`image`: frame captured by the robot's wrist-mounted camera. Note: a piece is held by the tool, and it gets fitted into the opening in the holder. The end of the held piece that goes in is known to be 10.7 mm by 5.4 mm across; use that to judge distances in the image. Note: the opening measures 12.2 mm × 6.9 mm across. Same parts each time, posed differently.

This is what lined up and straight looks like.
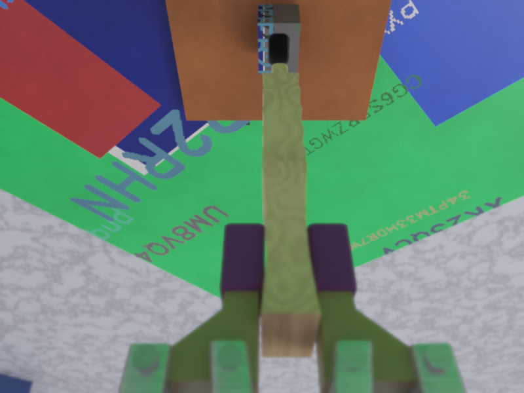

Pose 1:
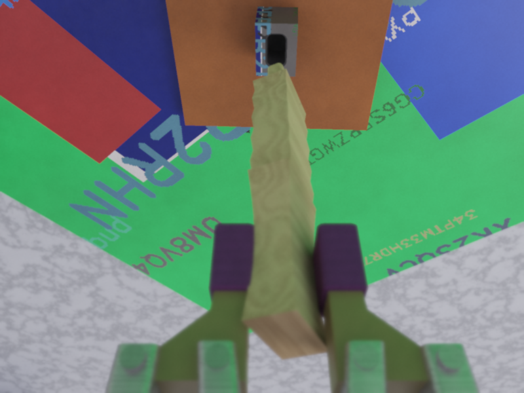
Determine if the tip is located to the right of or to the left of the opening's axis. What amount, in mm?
1.7 mm right
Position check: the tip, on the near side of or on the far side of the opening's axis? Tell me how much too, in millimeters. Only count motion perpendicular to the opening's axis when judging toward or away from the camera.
1.4 mm to the far side
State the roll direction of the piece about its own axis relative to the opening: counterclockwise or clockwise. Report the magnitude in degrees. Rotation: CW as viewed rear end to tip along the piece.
23° counterclockwise
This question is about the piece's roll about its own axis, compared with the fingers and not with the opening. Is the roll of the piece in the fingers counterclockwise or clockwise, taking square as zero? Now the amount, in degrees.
23° counterclockwise
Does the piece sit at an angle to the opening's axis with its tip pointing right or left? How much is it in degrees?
3° left
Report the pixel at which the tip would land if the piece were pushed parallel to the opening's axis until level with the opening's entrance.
(280, 55)

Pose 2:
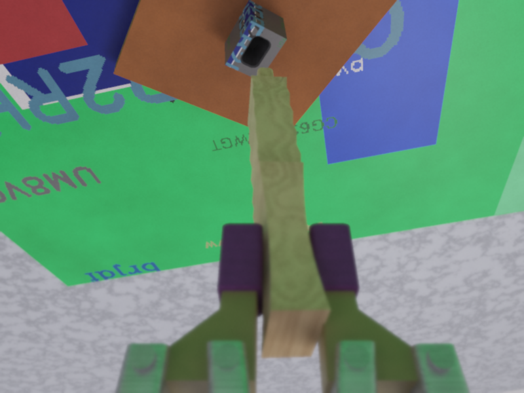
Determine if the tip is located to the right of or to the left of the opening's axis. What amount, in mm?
2.0 mm right
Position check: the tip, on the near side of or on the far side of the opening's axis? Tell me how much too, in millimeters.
0.5 mm to the near side
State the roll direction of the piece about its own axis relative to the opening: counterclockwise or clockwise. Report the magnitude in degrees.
25° counterclockwise
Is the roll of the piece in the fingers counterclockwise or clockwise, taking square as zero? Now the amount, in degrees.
5° clockwise
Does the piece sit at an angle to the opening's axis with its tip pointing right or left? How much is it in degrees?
0°
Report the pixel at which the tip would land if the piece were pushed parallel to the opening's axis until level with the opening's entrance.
(260, 50)

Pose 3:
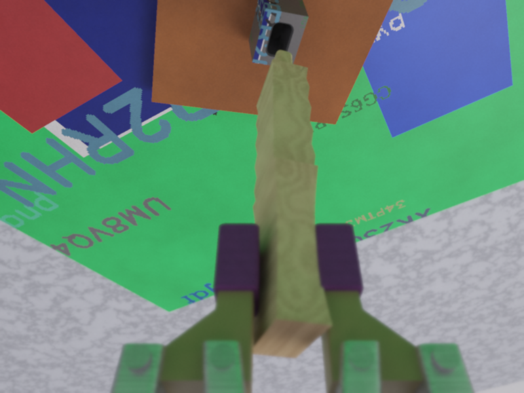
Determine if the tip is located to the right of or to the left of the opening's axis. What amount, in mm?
1.6 mm left
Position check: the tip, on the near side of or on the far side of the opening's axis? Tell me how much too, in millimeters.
0.9 mm to the far side
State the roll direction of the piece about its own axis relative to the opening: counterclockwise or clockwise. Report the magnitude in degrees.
2° clockwise
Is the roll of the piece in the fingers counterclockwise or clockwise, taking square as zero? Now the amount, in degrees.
16° clockwise
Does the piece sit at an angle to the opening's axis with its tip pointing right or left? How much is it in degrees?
7° right
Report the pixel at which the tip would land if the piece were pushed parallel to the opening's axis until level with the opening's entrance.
(275, 44)

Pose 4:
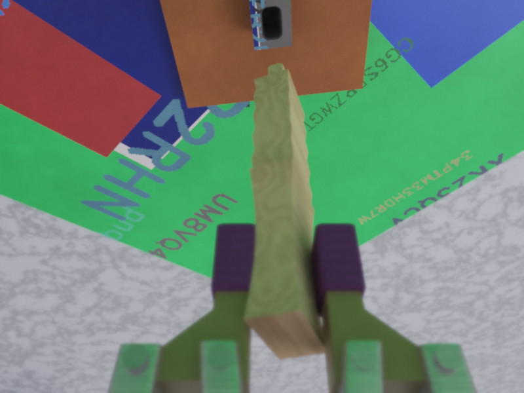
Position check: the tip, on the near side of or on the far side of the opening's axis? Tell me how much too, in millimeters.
4.7 mm to the far side
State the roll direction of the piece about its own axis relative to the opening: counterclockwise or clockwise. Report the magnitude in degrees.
15° counterclockwise
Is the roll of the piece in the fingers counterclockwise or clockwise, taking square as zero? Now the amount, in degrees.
20° counterclockwise
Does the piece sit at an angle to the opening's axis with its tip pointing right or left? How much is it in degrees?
5° right
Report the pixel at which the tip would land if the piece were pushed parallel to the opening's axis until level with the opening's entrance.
(272, 35)

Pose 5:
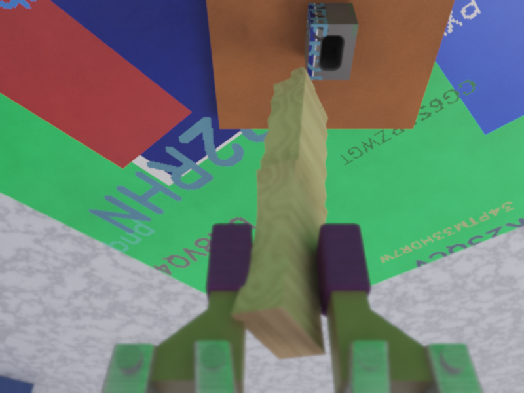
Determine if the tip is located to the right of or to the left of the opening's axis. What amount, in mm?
10.6 mm left
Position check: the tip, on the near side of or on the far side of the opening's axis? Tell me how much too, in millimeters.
6.5 mm to the far side
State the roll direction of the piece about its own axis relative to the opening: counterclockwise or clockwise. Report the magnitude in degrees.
27° counterclockwise
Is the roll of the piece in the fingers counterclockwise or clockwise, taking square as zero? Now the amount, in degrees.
27° counterclockwise
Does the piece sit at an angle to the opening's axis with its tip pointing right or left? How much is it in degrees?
6° right
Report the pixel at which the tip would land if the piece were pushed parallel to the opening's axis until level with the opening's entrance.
(302, 75)

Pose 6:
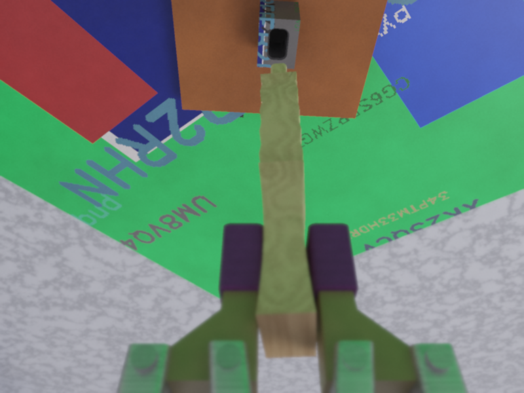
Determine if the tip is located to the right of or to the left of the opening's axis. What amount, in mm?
0.2 mm right
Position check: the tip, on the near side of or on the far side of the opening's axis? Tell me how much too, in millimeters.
2.3 mm to the near side
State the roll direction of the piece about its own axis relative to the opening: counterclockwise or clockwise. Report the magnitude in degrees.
9° counterclockwise
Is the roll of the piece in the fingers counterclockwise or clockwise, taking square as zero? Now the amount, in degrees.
5° counterclockwise
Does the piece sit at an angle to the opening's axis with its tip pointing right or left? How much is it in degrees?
0°
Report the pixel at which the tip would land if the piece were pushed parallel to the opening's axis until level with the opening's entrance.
(278, 39)

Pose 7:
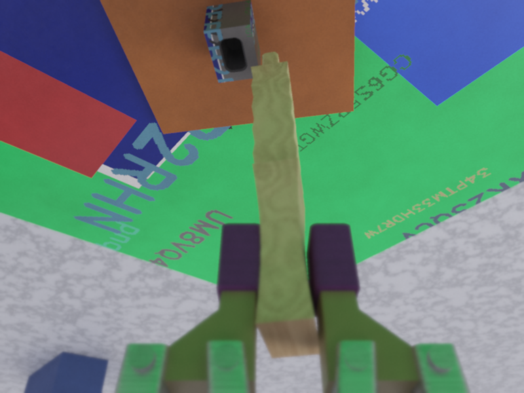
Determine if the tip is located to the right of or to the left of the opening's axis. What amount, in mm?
13.0 mm right
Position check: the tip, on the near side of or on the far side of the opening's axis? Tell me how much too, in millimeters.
1.9 mm to the far side
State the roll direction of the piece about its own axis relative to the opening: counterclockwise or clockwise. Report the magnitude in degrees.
0°
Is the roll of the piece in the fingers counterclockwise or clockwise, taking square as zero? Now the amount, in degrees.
9° counterclockwise
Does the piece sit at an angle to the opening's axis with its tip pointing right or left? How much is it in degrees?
1° left
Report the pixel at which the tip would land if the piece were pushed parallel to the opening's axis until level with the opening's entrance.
(271, 61)
